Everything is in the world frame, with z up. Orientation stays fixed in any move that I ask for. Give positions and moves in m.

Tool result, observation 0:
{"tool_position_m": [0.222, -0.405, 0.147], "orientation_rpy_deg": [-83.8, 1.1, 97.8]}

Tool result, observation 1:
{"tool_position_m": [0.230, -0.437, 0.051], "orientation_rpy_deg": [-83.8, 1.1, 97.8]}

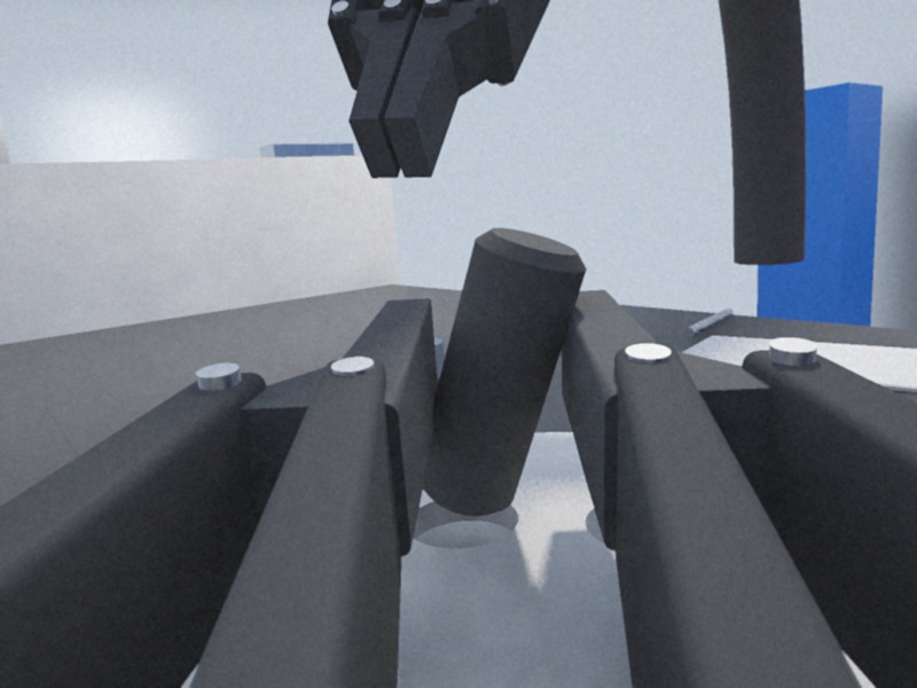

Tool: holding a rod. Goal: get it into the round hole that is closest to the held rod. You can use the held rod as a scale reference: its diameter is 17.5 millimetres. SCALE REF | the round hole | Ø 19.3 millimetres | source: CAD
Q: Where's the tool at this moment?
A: [0.230, -0.437, 0.051]
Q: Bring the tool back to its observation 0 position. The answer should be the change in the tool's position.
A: [-0.008, 0.032, 0.096]
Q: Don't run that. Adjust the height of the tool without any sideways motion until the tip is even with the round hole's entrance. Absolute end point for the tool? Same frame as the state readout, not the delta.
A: [0.230, -0.437, 0.047]
